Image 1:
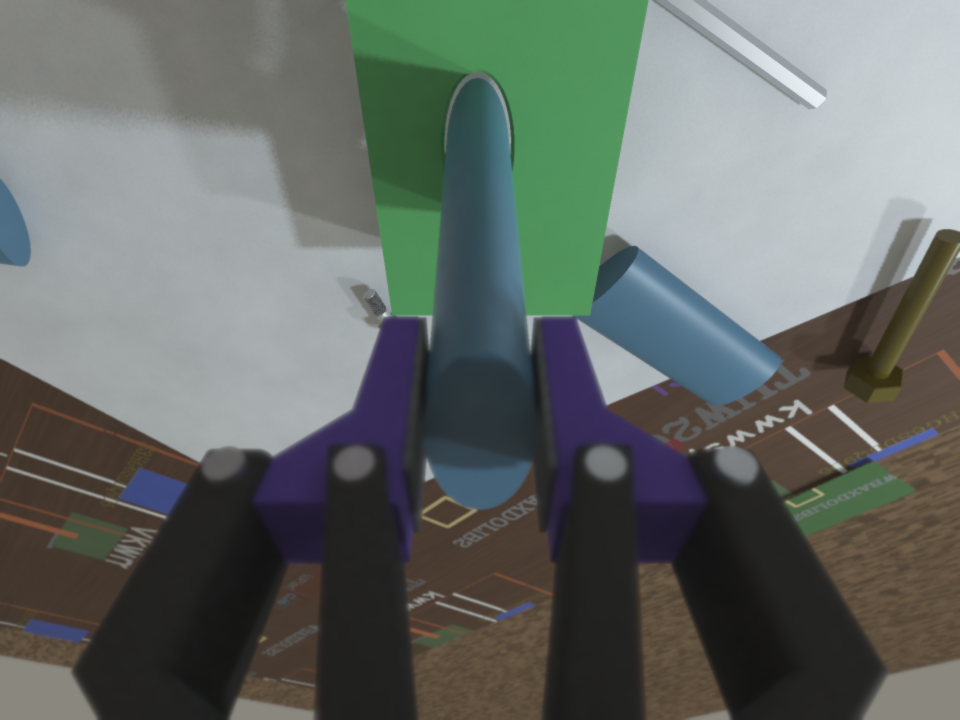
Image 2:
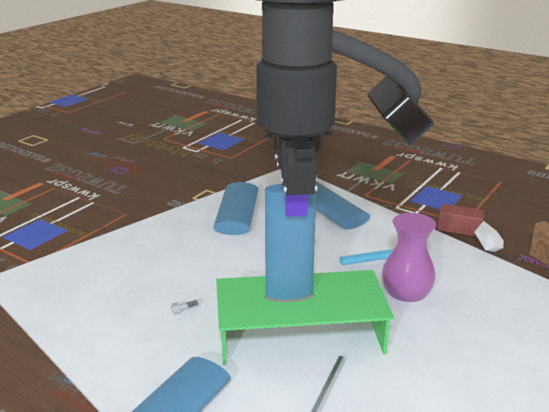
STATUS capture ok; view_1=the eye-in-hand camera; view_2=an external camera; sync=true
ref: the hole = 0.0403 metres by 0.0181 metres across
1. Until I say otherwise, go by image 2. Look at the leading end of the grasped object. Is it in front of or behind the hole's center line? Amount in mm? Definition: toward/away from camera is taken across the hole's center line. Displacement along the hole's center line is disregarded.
0 mm
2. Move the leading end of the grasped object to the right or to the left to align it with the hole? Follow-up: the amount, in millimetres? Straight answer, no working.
0 mm
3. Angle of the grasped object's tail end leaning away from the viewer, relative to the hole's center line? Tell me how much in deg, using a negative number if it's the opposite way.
0
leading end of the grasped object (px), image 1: (477, 154)
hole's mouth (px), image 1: (477, 152)
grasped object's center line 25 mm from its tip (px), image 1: (478, 201)
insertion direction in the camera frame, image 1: [0.00, -0.71, 0.70]
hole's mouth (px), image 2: (289, 294)
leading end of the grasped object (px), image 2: (289, 293)
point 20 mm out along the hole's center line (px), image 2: (289, 274)
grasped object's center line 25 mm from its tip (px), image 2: (289, 267)
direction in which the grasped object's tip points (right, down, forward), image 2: [0.00, 0.89, 0.46]
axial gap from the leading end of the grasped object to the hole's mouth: 1 mm
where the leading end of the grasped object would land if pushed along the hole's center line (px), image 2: (289, 294)
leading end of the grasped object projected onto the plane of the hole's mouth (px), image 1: (477, 152)
